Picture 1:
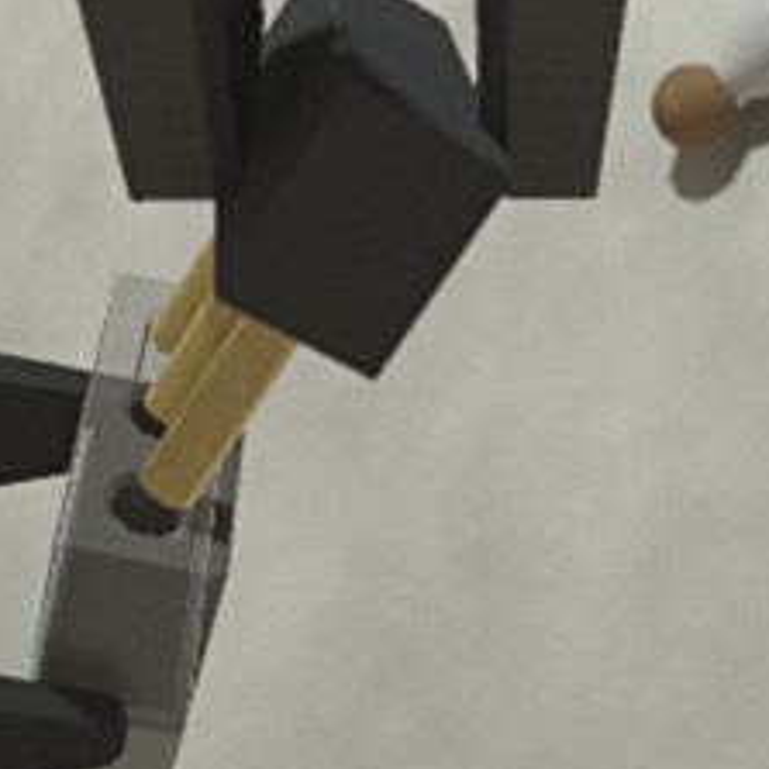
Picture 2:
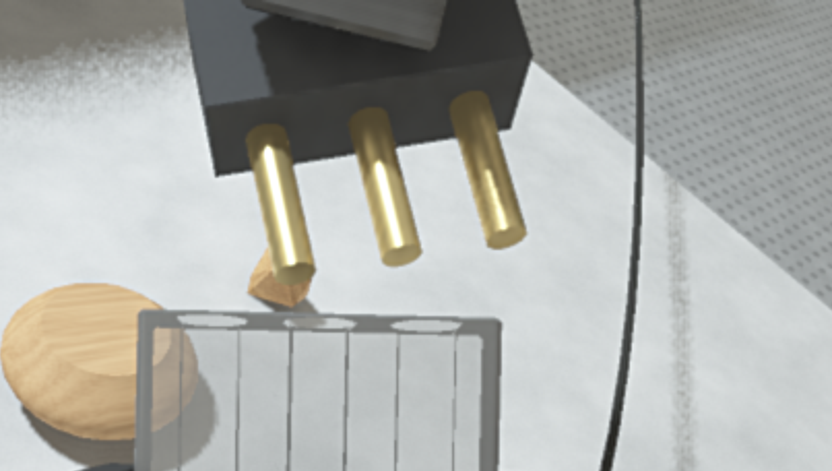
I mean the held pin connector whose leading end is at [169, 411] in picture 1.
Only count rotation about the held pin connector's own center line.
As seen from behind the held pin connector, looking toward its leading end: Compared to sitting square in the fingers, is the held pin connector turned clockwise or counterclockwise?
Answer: counterclockwise
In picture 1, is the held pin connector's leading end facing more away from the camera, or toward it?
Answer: away
